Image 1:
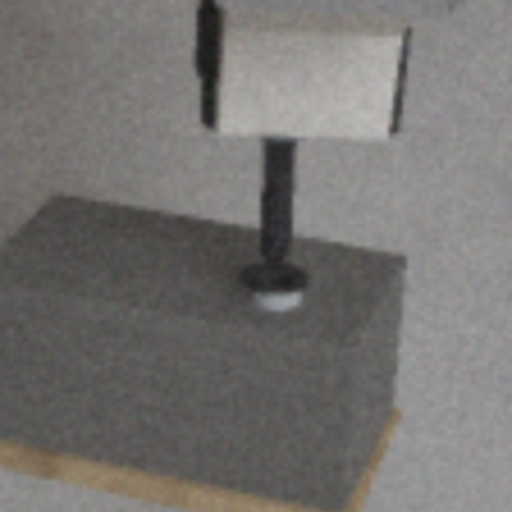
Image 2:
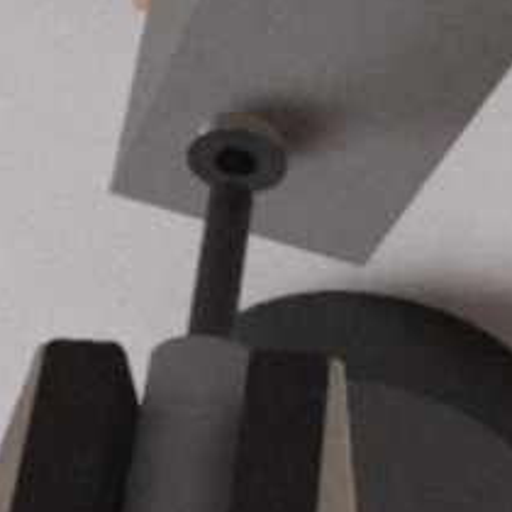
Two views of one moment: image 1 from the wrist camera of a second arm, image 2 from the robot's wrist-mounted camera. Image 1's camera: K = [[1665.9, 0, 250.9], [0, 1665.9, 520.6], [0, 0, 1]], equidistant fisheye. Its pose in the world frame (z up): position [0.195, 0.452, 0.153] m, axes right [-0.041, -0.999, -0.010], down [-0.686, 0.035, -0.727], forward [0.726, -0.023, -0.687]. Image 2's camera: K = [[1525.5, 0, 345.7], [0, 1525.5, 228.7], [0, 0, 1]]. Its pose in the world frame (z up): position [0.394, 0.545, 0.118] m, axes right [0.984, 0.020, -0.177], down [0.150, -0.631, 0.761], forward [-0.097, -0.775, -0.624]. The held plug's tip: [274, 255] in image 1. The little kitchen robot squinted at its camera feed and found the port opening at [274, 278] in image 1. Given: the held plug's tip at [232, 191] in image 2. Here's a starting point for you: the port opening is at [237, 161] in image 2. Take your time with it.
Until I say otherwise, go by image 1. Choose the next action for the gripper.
It's lined up and straight, so push it straight in.
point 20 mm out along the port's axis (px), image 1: [279, 135]
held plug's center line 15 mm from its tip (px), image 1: [279, 148]
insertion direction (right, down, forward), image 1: [-0.03, 0.80, 0.60]
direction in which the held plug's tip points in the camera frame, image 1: [-0.03, 0.80, 0.61]
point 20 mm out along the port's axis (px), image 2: [208, 351]
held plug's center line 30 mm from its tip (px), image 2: [185, 500]
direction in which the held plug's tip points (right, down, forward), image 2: [0.07, -0.80, 0.60]
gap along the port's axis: 3 mm
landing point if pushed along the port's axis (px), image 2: [236, 161]
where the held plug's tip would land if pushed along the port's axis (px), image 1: [274, 278]
